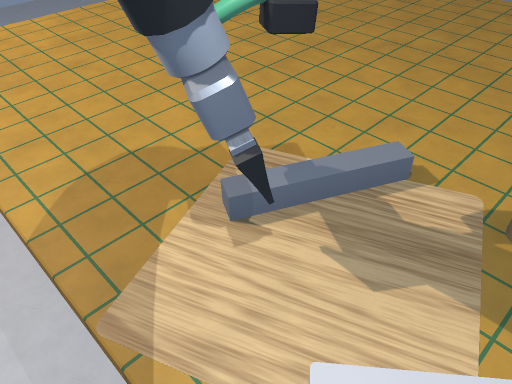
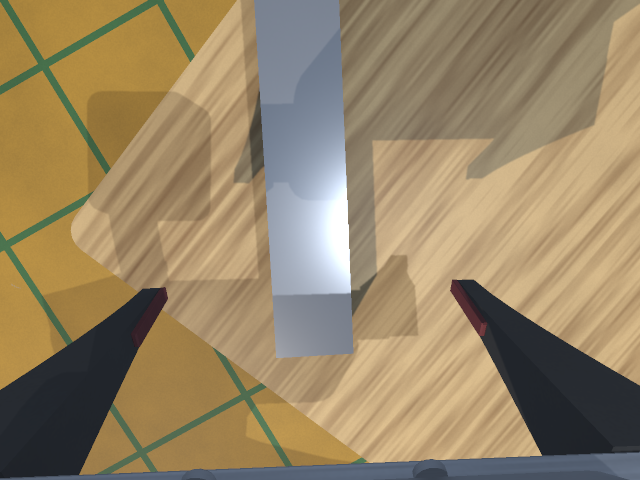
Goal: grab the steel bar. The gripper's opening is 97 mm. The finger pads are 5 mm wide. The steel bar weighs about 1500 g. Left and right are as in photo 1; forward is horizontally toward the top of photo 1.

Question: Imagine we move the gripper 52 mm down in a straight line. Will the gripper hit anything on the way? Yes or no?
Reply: Yes
